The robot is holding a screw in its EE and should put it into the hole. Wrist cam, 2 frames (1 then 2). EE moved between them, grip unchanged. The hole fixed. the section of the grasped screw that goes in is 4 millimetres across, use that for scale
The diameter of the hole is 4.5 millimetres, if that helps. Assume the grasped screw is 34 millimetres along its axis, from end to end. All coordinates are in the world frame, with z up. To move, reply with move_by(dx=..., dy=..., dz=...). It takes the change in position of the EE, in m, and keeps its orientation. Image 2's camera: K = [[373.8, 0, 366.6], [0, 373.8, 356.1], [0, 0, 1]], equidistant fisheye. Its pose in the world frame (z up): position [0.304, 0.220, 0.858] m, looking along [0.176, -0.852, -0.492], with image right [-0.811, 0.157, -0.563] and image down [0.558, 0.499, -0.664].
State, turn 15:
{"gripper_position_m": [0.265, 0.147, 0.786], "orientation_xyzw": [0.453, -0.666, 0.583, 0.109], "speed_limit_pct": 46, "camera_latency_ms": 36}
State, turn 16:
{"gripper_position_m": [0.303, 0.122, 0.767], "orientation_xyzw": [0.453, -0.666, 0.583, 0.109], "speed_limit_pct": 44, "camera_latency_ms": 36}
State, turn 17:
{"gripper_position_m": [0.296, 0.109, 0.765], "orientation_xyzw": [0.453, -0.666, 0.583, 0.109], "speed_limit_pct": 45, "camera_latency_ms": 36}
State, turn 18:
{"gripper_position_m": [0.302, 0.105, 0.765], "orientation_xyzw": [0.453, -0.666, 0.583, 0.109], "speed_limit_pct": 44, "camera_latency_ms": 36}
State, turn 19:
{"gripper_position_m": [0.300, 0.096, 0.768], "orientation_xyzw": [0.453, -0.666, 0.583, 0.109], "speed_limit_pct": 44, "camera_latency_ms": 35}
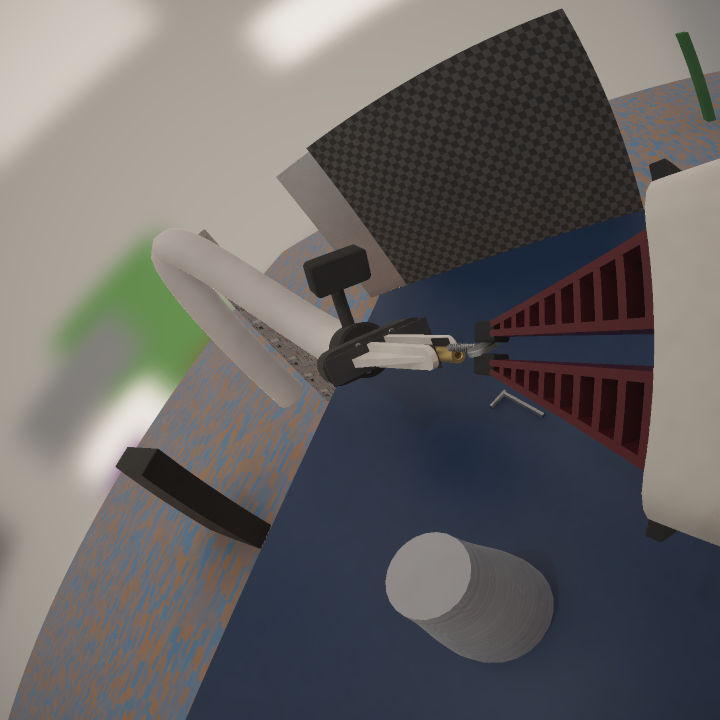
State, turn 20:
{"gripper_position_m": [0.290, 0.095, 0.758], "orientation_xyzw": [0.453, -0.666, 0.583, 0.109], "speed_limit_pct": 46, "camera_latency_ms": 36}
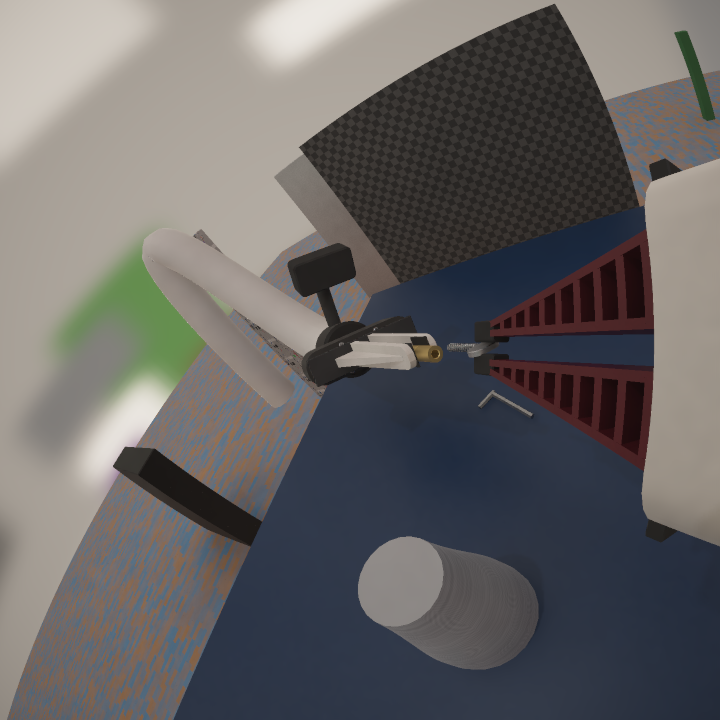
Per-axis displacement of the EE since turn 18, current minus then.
[-0.012, -0.010, -0.007]
